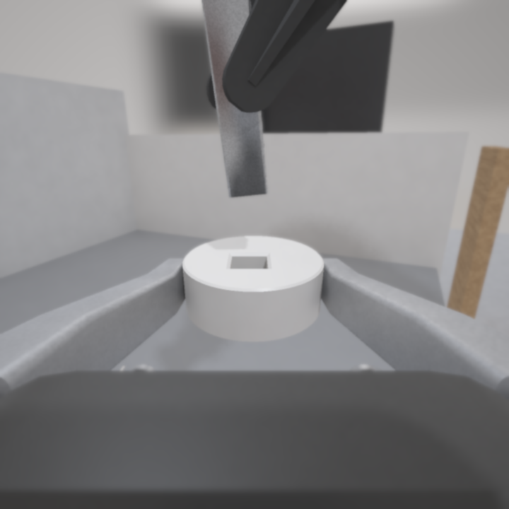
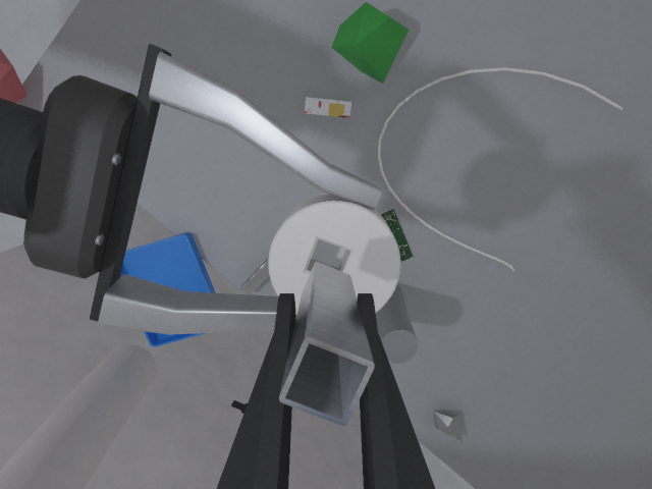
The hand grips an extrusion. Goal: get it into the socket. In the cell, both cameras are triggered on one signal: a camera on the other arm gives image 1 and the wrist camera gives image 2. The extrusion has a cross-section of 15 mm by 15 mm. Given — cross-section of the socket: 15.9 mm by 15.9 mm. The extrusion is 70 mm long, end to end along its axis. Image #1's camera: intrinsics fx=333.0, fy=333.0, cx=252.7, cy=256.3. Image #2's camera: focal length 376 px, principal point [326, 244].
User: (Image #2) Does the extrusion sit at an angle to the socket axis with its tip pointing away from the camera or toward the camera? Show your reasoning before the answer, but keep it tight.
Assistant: If it were straight, the extrusion would be seen about 22° from end-on
It's seen about 16° from end-on
Its tail end leans 22 - 16 = 6° toward the camera, so its tip points away from the camera
=> away
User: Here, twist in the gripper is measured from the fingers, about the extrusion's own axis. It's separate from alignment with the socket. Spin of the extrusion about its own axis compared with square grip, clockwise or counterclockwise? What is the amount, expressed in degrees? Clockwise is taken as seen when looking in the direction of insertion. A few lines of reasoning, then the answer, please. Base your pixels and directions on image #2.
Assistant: Across its tip, its midline runs from [307, 278] to [344, 293]
Square in the fingers, that would run from [306, 286] to [345, 286]
So it's rolled about 23° clockwise
=> clockwise, 23°
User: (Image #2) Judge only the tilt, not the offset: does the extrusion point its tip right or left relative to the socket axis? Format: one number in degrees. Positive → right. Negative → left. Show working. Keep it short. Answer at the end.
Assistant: Tip at [326, 286]
50 mm back along its center line: [326, 341]
If it were straight, that would be at [320, 360]
The difference has a component of 4.3 px right
At about 3.99 px/mm, that's 4.3 / 3.99 = 1.1 mm
Its tail end leans asin(1.1 / 50) = 1° that way, so its tip points left
=> -1
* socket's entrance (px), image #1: [249, 260]
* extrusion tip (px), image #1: [249, 191]
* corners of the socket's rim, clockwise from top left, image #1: [231, 253], [267, 253], [268, 267], [229, 267]
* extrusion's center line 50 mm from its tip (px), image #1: [232, 45]
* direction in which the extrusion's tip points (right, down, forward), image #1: [0.11, 0.92, 0.38]
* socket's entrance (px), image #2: [328, 261]
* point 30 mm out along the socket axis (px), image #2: [326, 286]
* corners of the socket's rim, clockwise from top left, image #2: [318, 239], [351, 251], [338, 282], [306, 270]
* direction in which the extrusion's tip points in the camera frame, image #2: [0.00, -0.17, 0.99]
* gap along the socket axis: 29.4 mm
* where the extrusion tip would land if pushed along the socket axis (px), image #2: [328, 261]
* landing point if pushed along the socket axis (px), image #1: [249, 260]
